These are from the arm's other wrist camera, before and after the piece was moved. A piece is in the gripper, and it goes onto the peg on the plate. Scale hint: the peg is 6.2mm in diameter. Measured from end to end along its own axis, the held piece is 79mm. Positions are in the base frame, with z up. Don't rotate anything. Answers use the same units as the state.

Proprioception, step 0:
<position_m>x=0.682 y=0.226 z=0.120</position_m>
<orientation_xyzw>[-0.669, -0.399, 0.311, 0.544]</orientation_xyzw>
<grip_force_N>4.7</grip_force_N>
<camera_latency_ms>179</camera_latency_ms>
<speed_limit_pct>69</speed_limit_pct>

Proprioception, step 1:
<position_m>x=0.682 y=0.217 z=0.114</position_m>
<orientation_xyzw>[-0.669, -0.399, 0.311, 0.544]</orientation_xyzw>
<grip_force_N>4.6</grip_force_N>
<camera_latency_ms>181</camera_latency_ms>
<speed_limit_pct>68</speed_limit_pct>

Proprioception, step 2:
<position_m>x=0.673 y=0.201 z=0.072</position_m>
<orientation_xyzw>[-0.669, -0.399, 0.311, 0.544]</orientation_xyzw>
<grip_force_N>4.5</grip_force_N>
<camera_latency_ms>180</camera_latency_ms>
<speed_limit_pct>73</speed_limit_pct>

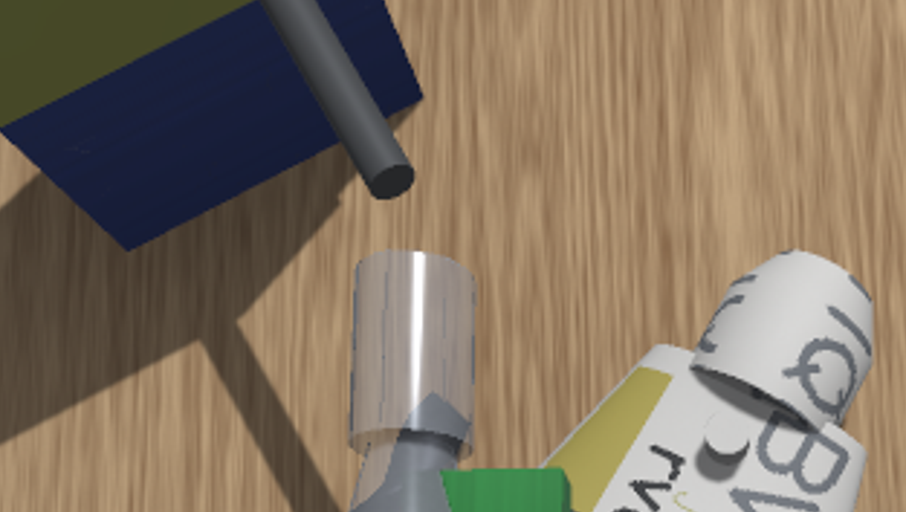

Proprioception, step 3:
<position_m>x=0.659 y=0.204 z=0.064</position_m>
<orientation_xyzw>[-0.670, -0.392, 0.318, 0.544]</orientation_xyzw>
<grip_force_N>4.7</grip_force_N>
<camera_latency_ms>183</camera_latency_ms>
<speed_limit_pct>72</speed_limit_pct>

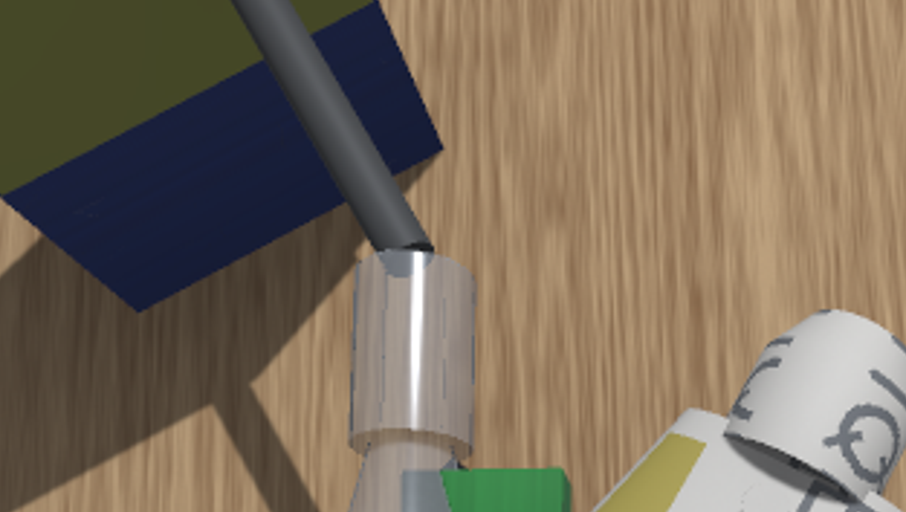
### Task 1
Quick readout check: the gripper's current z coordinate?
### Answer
0.064 m
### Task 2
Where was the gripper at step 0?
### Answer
x=0.682 y=0.226 z=0.120
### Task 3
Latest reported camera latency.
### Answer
183 ms
